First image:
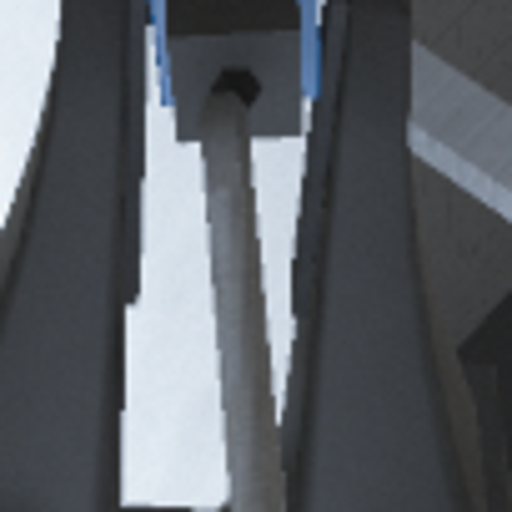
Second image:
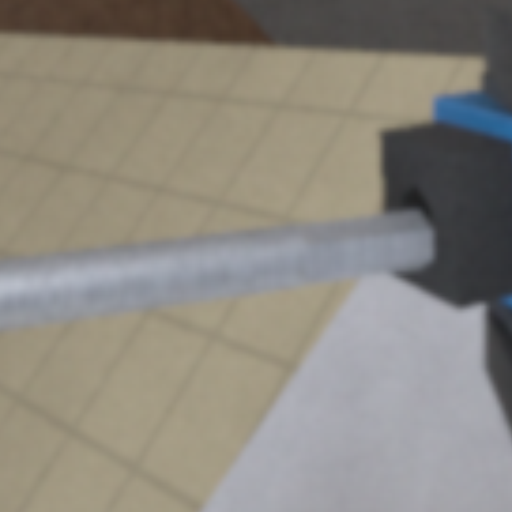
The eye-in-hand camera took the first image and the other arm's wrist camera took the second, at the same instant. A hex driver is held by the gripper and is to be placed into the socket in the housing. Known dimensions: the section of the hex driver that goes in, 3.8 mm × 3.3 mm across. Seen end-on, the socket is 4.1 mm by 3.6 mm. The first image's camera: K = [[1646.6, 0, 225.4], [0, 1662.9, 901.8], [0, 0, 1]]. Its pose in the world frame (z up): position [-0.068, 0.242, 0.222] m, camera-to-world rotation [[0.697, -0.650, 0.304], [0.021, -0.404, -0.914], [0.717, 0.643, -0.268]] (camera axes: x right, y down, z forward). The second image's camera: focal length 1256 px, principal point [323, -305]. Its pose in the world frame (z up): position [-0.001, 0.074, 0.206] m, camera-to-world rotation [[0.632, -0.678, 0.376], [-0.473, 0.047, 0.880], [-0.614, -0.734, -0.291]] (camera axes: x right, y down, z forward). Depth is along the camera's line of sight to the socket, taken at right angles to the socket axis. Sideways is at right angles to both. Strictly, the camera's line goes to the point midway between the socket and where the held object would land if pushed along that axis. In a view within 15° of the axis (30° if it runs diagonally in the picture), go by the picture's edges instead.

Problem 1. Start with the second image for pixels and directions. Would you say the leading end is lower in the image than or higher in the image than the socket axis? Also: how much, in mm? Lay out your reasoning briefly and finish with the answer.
Leading end at [421, 238], socket at [416, 215]
Gap along the axis ≈ 0.5 mm
Pushed straight in, it lands at [427, 237]
Its miss has a component of 23.7 px toward the bottom of the picture
Scale that way ≈ 15.48 px/mm
Offset = 23.7 / 15.48 = 1.5 mm
=> Lower, 1.5 mm
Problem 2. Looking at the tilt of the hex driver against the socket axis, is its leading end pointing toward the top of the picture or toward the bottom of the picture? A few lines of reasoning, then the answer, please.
Leading end at [421, 238]
20 mm back along its center line: [150, 274]
If it were straight, that would be at [149, 297]
The difference has a component of 21.7 px toward the top of the picture
At about 17.6 px/mm, that's 21.7 / 17.6 = 1.2 mm
Its rear end leans asin(1.2 / 20) = 3° that way, so its leading end points toward the bottom of the picture
=> Down
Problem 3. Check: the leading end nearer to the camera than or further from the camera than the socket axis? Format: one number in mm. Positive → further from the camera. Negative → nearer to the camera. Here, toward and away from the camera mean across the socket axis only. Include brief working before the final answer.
The second image: leading end at [421, 238], socket at [416, 215]
The first image: leading end at [222, 109], socket at [236, 89]
Let g be the gap along the axis, d the offset away from the second image's camera, and s the offset downward in the second image
s ≈ 1.5 mm
In the second image it looks 0.0 mm out along the axis: 0.86 g + 0.5 d = 0.0
In the first image it looks 1.4 mm out along the axis: 0.64 g - 0.71 d + 0.28 s = 1.4
Solving: g = 0.5 mm, d = -0.9 mm
=> -0.9
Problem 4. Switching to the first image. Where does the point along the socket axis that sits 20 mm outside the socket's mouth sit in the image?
[236, 288]
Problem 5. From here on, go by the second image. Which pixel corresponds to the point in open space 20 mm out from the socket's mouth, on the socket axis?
[149, 270]
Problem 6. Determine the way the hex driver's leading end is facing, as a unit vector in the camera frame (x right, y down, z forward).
[0.88, 0.09, 0.47]
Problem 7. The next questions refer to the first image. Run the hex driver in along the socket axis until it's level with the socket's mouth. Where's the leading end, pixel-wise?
[222, 104]
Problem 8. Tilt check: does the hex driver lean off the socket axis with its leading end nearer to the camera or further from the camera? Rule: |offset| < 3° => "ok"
ok
